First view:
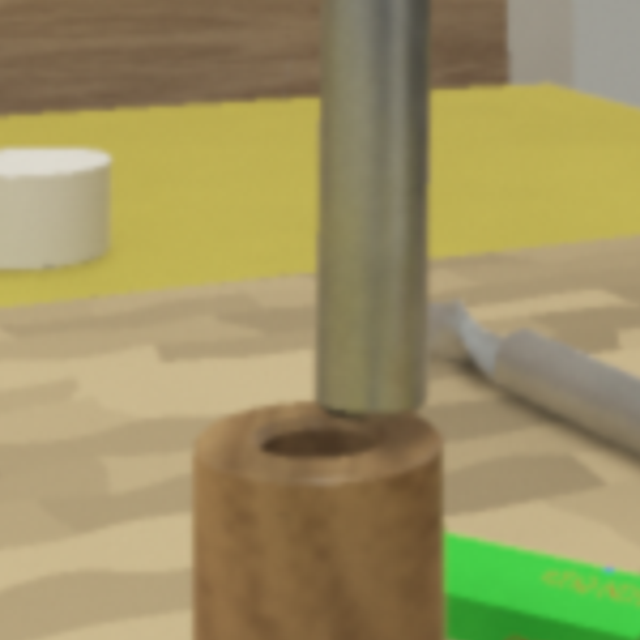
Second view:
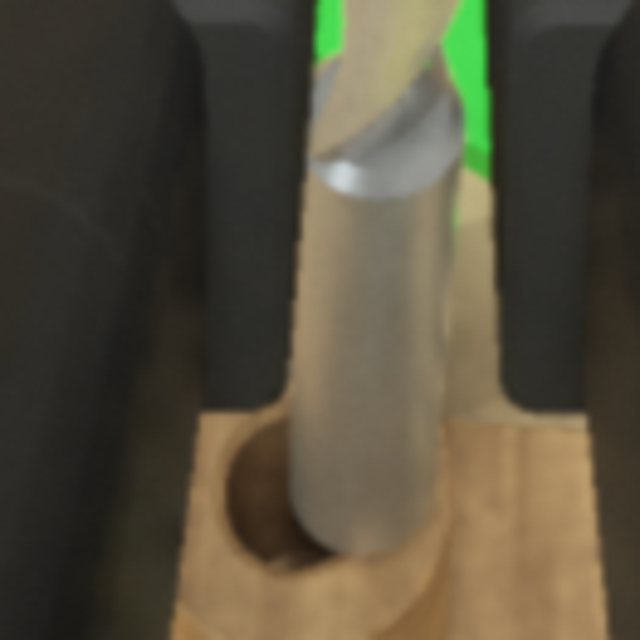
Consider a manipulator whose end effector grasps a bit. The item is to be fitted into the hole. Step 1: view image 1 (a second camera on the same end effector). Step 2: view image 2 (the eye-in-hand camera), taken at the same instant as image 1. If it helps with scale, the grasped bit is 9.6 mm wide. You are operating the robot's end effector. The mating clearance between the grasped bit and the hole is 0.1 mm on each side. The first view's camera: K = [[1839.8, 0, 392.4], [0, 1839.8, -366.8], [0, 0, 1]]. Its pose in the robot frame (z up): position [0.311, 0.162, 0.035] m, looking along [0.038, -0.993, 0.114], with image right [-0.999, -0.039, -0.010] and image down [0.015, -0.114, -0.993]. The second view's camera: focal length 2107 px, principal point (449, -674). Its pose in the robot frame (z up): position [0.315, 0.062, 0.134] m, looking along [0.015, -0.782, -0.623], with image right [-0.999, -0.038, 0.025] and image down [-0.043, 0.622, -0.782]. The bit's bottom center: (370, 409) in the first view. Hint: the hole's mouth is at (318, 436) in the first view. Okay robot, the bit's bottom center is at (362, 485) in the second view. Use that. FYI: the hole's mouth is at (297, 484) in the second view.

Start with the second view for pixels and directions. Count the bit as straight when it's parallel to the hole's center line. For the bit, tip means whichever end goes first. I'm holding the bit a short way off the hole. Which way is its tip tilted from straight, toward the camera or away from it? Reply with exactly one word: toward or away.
toward
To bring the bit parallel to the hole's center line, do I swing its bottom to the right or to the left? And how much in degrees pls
Right, 2°
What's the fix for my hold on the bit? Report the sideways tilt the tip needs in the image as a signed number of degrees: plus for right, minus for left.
2°
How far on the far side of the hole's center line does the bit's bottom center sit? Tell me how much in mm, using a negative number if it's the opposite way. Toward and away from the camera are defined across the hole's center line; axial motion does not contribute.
-1
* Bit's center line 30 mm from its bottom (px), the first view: (375, 43)
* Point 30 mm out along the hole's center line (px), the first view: (316, 72)
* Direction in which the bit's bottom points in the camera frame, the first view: [-0.01, 0.99, -0.16]
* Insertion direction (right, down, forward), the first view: [0.01, 0.99, -0.11]
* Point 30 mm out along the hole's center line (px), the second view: (286, 255)
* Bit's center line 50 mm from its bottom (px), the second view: (384, 10)
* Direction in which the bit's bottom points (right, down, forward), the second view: [-0.05, 0.81, 0.58]
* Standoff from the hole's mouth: 2 mm
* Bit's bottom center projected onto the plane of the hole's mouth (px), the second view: (362, 501)
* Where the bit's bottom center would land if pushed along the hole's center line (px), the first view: (370, 439)
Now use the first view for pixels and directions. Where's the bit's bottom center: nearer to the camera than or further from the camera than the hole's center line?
Nearer
